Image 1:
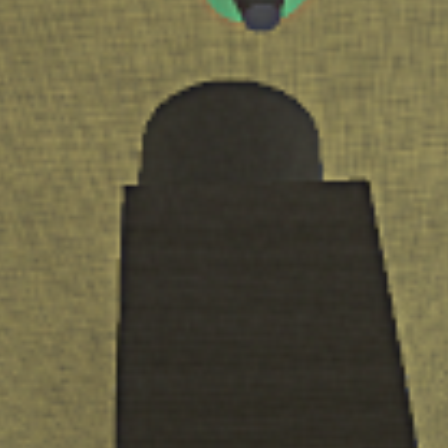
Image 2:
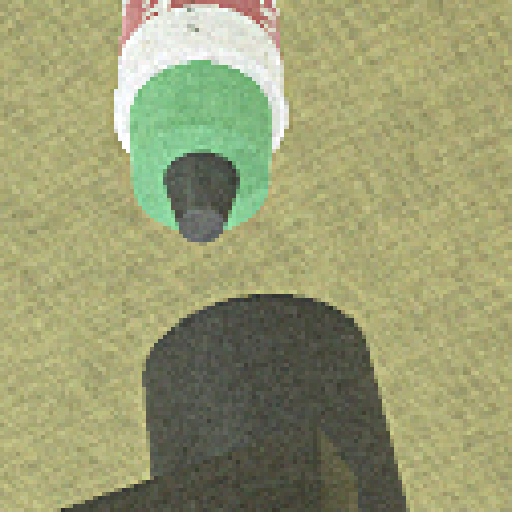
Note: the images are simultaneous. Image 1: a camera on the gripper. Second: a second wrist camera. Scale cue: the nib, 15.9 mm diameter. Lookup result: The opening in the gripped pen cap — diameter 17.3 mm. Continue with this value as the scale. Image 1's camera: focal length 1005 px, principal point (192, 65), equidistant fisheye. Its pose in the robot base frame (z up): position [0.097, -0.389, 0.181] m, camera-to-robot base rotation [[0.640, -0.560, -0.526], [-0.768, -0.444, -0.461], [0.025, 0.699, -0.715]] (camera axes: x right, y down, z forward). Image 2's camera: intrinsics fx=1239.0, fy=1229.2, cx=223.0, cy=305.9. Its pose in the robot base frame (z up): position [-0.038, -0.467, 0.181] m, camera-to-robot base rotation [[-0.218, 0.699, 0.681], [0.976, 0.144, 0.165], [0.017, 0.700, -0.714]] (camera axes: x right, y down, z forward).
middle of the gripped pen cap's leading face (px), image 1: (231, 145)
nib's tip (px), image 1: (261, 18)
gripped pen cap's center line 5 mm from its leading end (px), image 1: (230, 178)
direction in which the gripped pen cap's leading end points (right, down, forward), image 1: [0.03, -0.63, 0.78]
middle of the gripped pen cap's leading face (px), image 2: (255, 368)
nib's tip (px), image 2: (201, 225)
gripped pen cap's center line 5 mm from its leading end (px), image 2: (263, 414)
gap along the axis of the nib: 21.3 mm
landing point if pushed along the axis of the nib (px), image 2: (248, 209)
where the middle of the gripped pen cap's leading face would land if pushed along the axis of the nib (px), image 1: (222, 16)
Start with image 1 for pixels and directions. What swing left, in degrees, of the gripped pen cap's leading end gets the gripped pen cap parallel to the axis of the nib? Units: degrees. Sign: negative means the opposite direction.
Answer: 3
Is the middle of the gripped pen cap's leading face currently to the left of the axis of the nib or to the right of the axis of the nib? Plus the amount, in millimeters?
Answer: left, 4.9 mm
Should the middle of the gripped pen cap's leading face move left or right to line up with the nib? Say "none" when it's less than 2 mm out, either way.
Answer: right
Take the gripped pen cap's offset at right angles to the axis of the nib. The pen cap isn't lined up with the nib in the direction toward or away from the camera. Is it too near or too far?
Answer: Too near
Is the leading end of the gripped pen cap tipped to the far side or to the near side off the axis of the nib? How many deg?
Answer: far side, 6°
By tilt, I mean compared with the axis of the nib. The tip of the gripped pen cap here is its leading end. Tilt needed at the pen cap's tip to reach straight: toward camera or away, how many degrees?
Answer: Toward, 6°
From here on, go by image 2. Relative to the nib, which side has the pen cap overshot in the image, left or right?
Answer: Right
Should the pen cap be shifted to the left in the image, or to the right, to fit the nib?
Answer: It should be shifted to the left.
